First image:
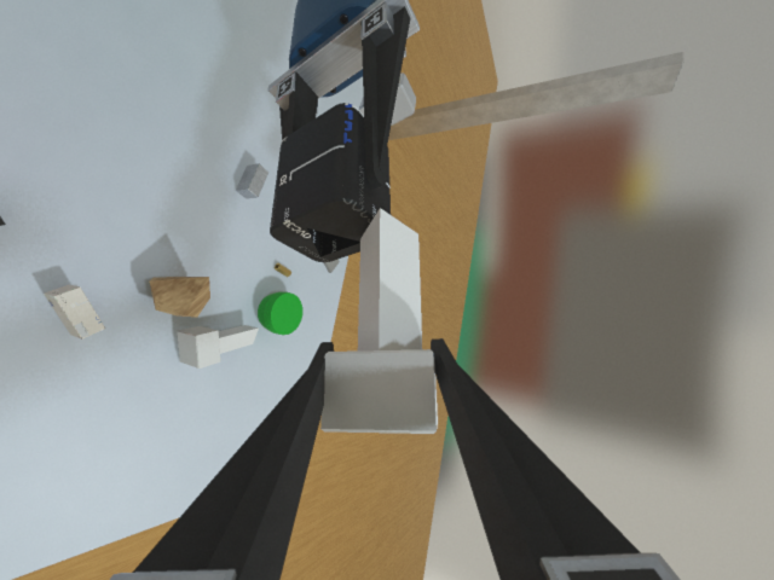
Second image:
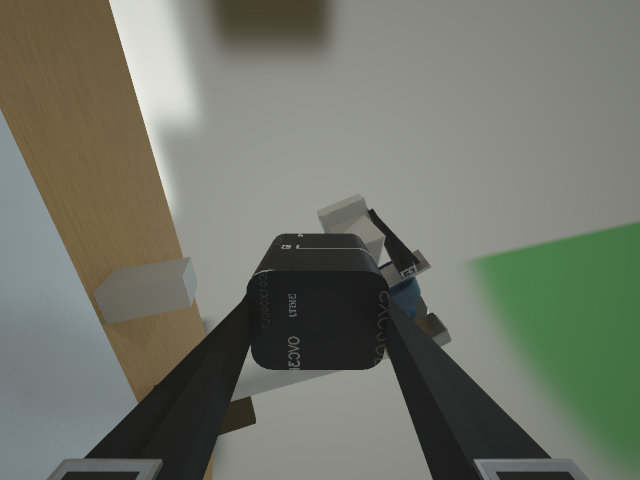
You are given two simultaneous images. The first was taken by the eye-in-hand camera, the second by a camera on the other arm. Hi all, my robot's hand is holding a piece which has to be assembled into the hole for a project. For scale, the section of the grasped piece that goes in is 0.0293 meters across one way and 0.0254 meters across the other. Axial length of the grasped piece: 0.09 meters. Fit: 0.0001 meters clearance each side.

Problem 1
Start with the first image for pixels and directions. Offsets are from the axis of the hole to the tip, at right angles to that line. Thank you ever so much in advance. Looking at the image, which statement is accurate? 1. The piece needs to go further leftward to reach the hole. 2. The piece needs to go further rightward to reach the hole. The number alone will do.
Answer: 1
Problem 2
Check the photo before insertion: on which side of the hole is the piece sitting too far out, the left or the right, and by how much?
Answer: The right, 27.9 mm
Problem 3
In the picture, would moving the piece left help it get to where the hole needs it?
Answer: Yes
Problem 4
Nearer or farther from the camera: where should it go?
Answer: farther
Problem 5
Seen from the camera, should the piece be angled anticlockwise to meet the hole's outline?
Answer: Yes
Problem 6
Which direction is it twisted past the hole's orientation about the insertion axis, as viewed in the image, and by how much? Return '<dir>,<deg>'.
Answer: clockwise,22.4
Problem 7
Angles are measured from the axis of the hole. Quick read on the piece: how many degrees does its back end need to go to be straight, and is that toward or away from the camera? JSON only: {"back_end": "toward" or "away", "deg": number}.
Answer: {"back_end": "toward", "deg": 3.5}
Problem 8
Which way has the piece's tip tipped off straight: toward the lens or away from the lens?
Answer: Toward the lens, by 3.5°.
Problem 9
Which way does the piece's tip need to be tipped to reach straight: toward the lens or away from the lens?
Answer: Away from the lens, by 3.5°.
